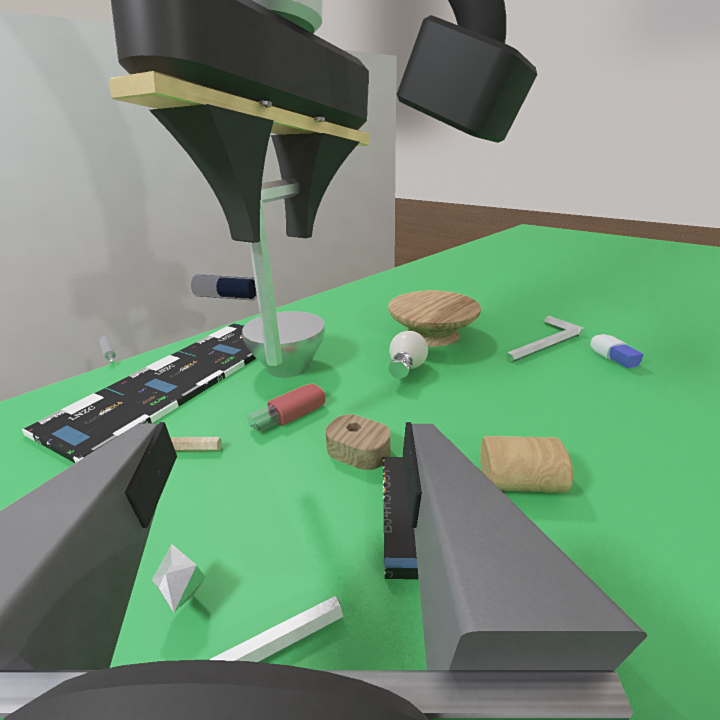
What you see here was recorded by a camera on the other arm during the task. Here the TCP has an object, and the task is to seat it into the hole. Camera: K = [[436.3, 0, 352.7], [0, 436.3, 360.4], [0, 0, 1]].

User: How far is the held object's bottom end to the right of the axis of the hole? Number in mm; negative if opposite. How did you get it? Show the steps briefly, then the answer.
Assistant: Tip at [274, 363], hole at [353, 426]
Gap along the axis ≈ 38.5 mm
Pushed straight in, it lands at [283, 424]
Its miss has a component of 70.2 px to the left
Scale that way ≈ 1.85 px/mm
Offset = 70.2 / 1.85 = 37.9 mm
Answer: -37.9
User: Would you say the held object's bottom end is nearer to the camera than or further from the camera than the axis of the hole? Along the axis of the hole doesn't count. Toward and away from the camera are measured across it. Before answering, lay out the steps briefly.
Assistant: Tip at [274, 363], hole at [353, 426]
Gap along the axis ≈ 38.5 mm
Pushed straight in, it lands at [283, 424]
Its miss has a component of 9.2 px further from the camera
Scale that way ≈ 1.09 px/mm
Offset = 9.2 / 1.09 = 8.4 mm
Answer: further
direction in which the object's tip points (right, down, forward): [0.04, 0.88, 0.47]
